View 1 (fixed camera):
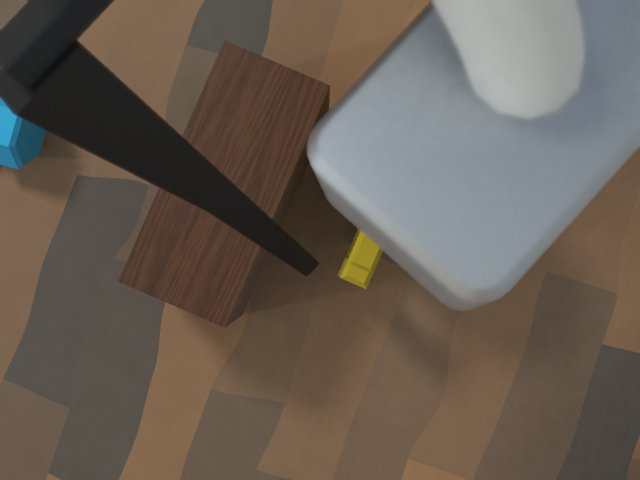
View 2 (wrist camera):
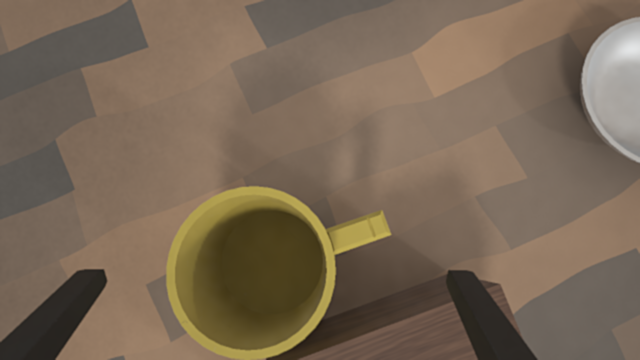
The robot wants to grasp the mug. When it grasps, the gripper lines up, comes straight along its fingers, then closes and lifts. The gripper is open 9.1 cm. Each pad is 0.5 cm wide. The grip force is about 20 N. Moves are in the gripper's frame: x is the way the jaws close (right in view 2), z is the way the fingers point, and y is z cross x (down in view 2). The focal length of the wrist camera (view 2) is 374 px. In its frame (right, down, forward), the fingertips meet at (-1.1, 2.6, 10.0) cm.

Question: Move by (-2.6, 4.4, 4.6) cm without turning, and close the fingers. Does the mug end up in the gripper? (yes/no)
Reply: yes
